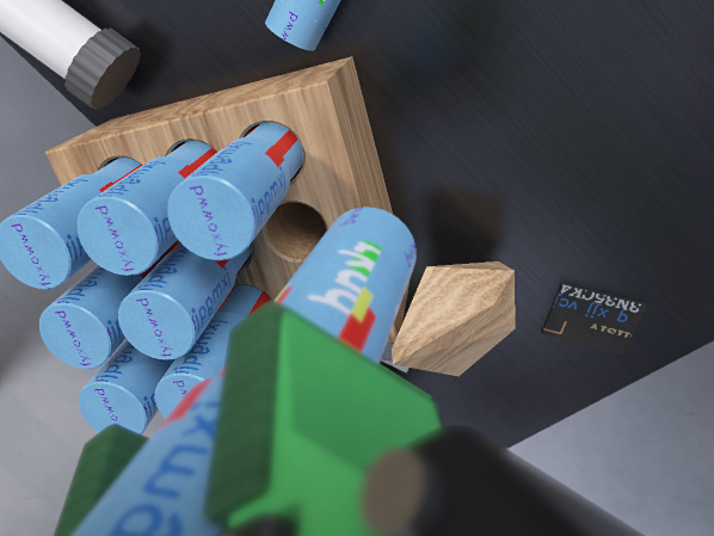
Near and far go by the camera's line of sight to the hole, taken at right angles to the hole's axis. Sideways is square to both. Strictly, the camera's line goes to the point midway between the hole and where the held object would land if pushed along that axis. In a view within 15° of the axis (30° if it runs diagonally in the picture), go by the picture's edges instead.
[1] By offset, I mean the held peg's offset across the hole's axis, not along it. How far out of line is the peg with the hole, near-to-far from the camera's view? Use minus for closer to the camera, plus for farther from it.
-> -39.4 mm
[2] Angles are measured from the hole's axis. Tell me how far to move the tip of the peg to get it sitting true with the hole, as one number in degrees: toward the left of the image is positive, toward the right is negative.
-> 5.1°
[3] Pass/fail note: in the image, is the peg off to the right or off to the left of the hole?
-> Off to the right
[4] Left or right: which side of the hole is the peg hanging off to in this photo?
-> right
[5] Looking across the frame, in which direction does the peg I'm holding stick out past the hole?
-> To the right.
